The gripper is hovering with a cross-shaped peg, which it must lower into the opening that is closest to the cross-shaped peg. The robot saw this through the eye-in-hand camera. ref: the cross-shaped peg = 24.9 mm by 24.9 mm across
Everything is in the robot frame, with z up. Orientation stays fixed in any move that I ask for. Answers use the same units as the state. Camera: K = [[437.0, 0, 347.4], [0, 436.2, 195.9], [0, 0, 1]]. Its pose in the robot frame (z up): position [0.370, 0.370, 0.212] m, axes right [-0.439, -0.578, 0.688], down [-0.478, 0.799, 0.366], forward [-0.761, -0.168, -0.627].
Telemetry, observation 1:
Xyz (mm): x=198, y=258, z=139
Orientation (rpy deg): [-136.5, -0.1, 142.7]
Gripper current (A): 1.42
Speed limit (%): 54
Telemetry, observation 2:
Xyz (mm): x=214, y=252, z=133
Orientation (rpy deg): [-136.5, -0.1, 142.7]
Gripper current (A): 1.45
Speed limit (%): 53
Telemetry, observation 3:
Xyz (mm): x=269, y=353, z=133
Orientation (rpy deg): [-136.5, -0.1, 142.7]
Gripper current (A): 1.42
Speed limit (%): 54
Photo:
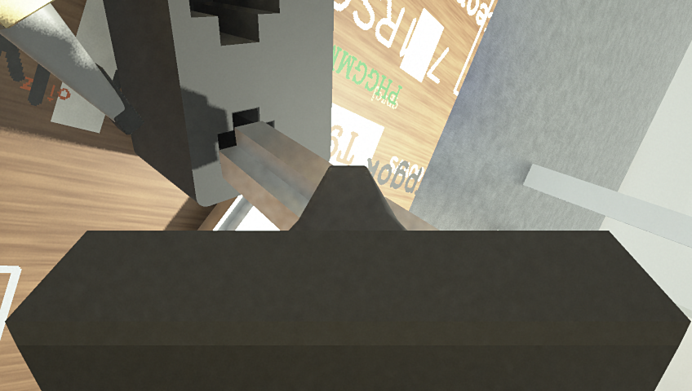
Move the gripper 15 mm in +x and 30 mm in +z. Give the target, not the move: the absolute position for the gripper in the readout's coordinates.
x=284, y=353, z=163
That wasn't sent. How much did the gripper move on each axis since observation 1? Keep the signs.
x=71, y=95, z=-6
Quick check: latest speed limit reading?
54%
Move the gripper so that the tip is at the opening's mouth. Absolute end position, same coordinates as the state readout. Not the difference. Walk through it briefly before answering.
Now at x=269, y=353, z=133
Move by x=-5, y=-5, z=-15
x: 269 - 5 = 264
y: 353 - 5 = 348
z: 133 - 15 = 118
=> x=264, y=348, z=118
